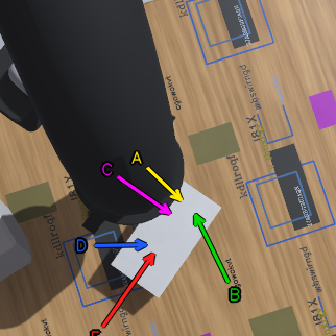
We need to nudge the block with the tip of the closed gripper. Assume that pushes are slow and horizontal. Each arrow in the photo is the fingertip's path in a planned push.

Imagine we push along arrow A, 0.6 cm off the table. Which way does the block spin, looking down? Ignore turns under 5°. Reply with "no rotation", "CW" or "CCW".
CW
